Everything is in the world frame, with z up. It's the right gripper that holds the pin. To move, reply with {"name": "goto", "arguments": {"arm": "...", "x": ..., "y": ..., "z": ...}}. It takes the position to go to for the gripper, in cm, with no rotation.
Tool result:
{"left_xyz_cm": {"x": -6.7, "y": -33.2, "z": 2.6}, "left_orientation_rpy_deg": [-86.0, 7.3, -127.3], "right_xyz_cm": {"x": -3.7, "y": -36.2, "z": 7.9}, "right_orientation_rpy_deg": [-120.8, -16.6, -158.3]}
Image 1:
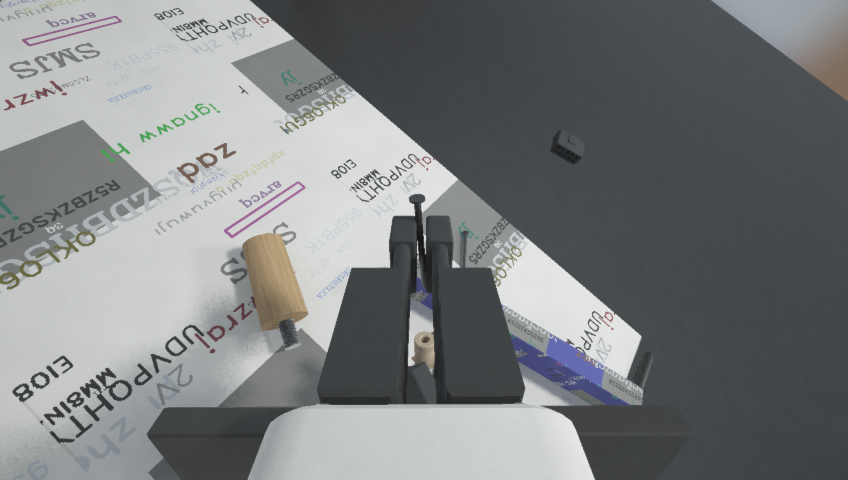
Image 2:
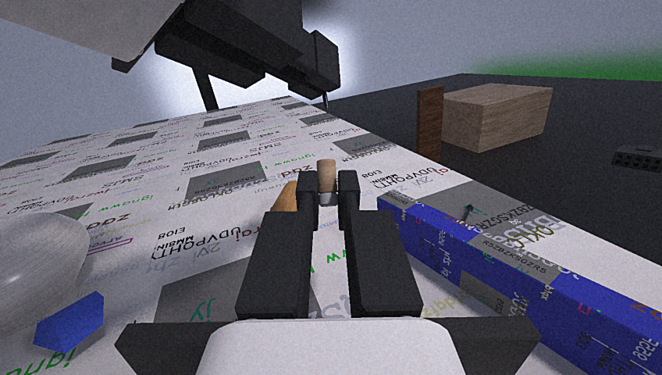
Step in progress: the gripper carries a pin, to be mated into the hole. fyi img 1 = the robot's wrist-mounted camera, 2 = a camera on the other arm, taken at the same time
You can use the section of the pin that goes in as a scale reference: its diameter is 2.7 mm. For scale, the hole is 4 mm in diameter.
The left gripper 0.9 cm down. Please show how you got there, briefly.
Now at {"x": -6.7, "y": -33.2, "z": 2.6}
Move by {"x": 0.0, "y": 0.0, "z": -0.9}
x: -6.7 + 0.0 = -6.7
y: -33.2 + 0.0 = -33.2
z: 2.6 - 0.9 = 1.7
Answer: {"name": "goto", "arguments": {"arm": "left", "x": -6.7, "y": -33.2, "z": 1.7}}
